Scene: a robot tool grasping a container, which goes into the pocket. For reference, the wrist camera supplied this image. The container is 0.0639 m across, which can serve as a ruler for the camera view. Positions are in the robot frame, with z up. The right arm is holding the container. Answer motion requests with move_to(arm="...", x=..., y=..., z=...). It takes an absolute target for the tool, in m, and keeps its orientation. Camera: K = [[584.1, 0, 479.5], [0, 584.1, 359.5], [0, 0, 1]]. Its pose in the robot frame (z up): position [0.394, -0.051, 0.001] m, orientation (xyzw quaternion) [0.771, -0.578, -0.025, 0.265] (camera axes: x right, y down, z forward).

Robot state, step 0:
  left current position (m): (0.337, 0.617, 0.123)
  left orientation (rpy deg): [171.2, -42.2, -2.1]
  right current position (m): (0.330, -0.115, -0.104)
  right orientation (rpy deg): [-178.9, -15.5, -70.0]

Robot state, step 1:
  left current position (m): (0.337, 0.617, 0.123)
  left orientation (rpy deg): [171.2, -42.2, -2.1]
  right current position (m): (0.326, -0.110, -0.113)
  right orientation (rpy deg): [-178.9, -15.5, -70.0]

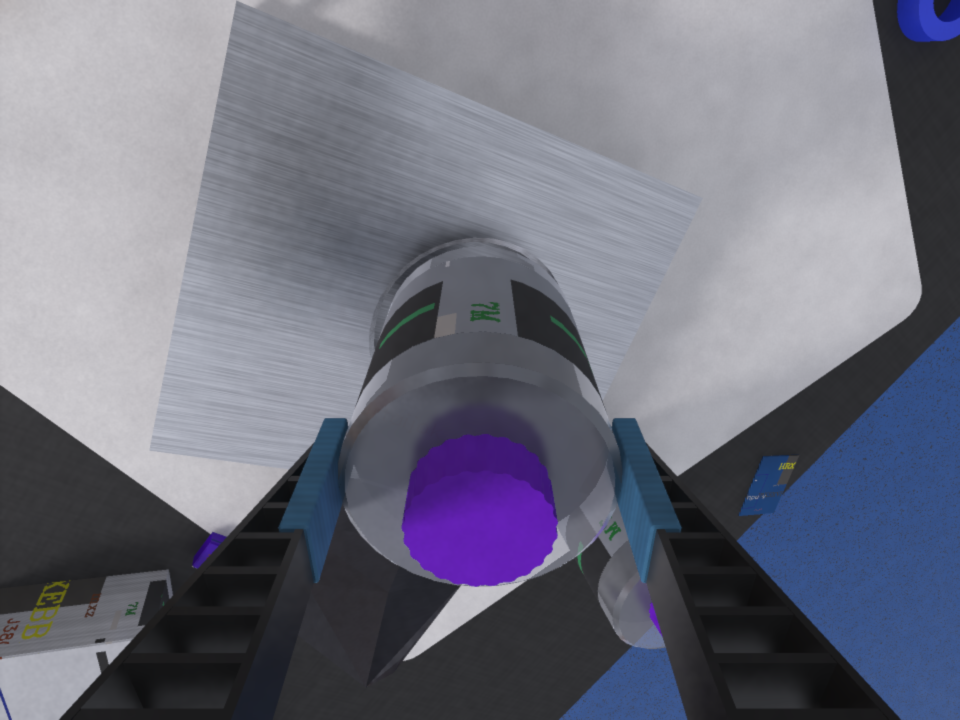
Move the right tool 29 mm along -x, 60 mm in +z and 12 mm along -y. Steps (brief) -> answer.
Now at (0.326, -0.110, -0.113)
Move by (-0.029, -0.012, 0.060)
x: 0.326 - 0.029 = 0.297
y: -0.110 - 0.012 = -0.122
z: -0.113 + 0.060 = -0.053
So: move_to(arm="right", x=0.297, y=-0.122, z=-0.053)
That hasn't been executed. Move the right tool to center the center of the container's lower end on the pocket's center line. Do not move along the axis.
move_to(arm="right", x=0.320, y=-0.112, z=-0.113)
